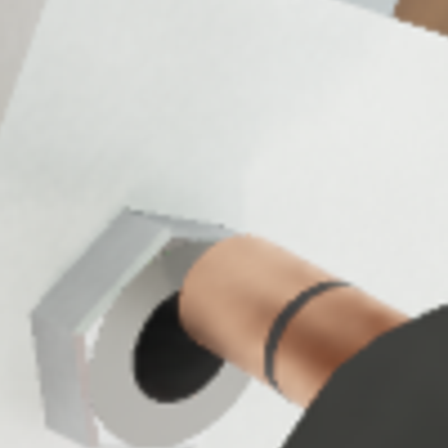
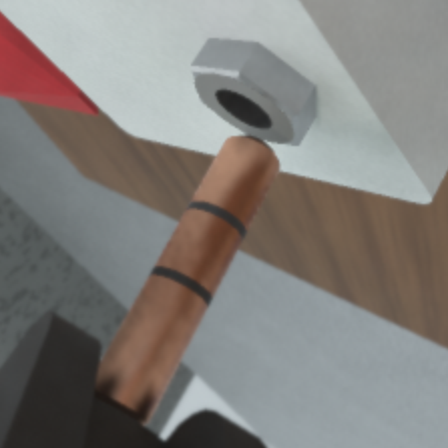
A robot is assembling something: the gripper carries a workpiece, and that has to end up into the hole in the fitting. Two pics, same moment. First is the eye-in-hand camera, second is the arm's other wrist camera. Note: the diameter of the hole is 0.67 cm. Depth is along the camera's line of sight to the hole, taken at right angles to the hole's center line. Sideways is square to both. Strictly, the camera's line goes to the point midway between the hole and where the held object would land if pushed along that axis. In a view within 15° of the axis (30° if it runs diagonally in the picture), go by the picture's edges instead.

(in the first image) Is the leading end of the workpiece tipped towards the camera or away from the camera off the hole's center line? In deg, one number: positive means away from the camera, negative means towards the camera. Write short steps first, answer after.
If it were straight, the workpiece would be seen about 44° from end-on
It's seen about 37° from end-on
Its back end leans 44 - 37 = 7° towards the camera, so its leading end points away from the camera
Answer: +7
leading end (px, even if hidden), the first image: (225, 285)
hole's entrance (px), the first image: (185, 343)
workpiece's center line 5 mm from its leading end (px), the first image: (276, 315)
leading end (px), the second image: (256, 148)
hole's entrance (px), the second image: (243, 109)
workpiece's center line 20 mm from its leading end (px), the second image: (165, 316)
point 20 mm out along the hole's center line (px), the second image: (138, 276)
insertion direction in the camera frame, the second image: [0.50, -0.81, 0.30]
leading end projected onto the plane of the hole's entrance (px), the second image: (266, 131)
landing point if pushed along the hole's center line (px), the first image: (200, 275)
